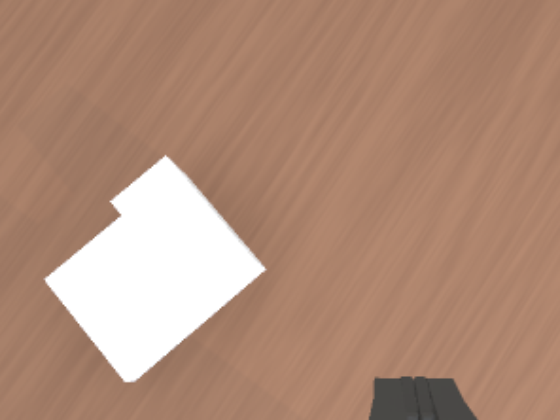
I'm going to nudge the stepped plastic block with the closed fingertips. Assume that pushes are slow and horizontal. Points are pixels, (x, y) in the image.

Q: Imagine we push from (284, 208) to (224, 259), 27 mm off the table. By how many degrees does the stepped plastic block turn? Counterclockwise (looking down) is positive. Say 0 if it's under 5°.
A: -22
